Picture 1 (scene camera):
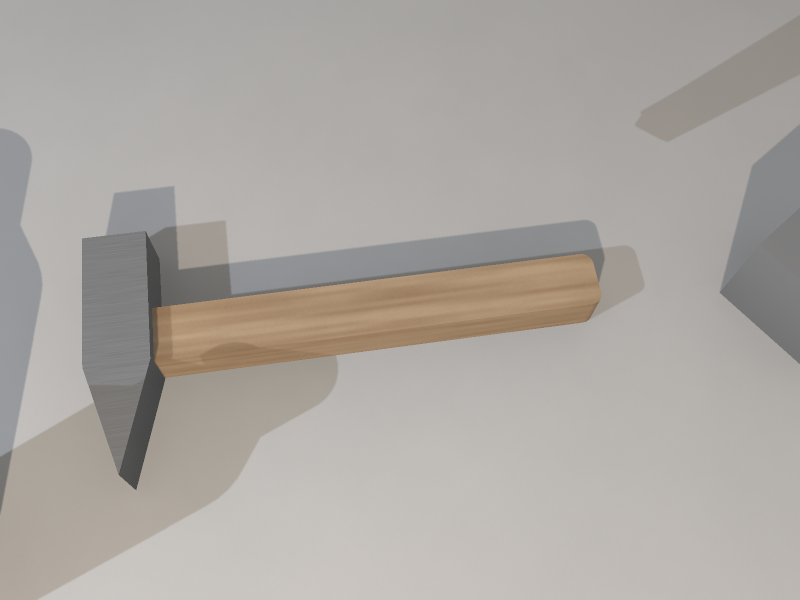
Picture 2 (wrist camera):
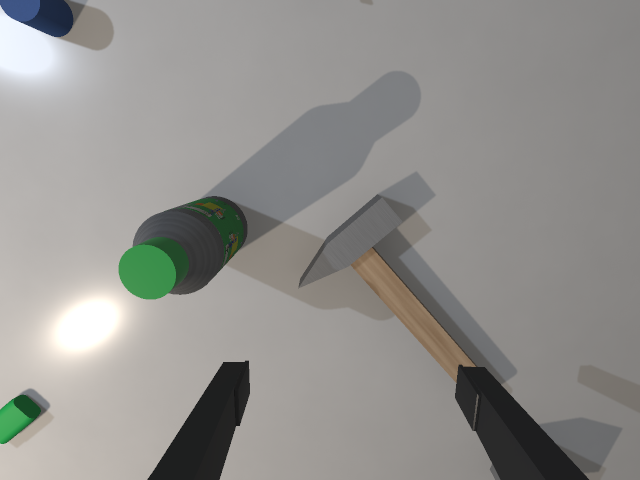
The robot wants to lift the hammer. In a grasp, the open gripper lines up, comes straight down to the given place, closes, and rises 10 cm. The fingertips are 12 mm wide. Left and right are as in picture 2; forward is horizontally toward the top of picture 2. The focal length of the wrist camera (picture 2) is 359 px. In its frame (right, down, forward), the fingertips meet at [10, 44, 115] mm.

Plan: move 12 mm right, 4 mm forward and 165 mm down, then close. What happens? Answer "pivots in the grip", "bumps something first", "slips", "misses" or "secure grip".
secure grip

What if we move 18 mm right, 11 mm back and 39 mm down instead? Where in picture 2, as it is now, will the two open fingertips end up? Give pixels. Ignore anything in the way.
[310, 345] and [463, 348]

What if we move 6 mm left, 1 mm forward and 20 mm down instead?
[245, 341] and [422, 344]
